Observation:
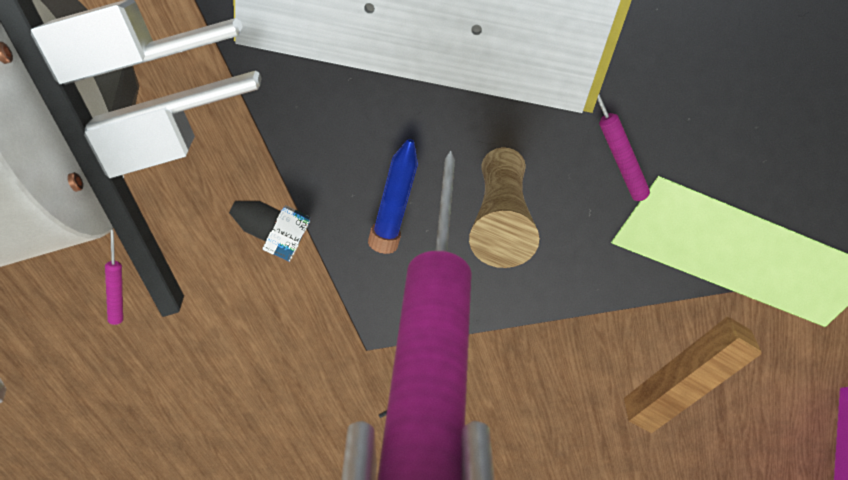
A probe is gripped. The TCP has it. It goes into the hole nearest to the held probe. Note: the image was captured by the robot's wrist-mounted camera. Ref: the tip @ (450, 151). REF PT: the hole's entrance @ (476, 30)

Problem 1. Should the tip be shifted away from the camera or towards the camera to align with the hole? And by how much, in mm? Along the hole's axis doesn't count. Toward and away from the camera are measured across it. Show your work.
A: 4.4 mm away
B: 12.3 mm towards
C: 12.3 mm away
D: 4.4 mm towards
Tip at (450, 151), hole at (476, 30)
Gap along the axis ≈ 67.8 mm
Pushed straight in, it lands at (465, 44)
Its miss has a component of 15.3 px away from the camera
Scale that way ≈ 3.49 px/mm
Offset = 15.3 / 3.49 = 4.4 mm
Answer: D

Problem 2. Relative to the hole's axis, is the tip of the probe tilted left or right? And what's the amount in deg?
Left, 1°

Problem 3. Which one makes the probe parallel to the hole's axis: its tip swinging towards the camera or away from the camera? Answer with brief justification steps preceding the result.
Tip at (450, 151)
50 mm back along its center line: (431, 353)
If it were straight, that would be at (427, 316)
The difference has a component of 39.4 px away from the camera
At about 5.11 px/mm, that's 39.4 / 5.11 = 7.7 mm
Its tail end leans asin(7.7 / 50) = 9° that way, so its tip points towards the camera
Answer: Away
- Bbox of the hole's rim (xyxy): [471, 24, 481, 35]
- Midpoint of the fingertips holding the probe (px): (418, 443)
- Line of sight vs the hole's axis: 17°
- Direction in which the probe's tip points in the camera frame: [0.09, -0.69, 0.72]
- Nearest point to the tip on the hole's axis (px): (466, 133)
